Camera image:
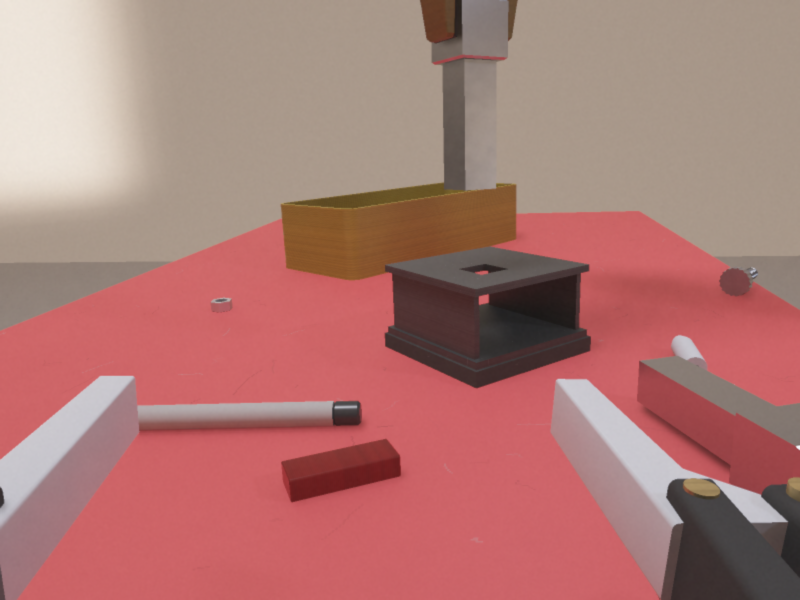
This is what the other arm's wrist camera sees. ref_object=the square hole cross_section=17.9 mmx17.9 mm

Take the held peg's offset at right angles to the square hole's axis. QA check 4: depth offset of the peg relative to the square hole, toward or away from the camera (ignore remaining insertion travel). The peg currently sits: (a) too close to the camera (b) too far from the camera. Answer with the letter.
a
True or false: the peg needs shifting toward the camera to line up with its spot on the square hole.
False
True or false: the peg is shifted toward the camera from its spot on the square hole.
True
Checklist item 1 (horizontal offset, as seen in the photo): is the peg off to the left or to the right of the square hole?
Left
